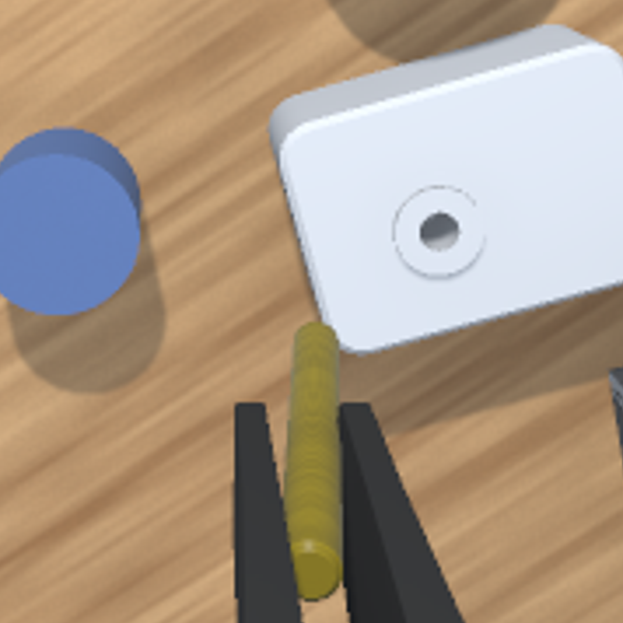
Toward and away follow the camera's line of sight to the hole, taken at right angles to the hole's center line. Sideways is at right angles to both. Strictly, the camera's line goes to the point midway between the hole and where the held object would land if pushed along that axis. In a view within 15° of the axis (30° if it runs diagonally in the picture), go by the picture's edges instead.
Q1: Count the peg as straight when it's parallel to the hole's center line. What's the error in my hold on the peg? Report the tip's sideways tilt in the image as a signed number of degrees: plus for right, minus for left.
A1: 6°

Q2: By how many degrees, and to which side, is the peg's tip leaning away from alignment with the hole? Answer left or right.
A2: 6 degrees, right

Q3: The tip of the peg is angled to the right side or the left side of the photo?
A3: It is angled to the right side.

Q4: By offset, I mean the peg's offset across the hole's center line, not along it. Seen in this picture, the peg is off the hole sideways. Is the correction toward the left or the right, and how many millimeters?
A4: Toward the right, 19 mm

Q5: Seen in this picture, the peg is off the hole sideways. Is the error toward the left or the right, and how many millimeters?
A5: Toward the left, 19 mm

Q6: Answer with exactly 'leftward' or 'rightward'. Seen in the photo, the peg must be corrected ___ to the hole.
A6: rightward
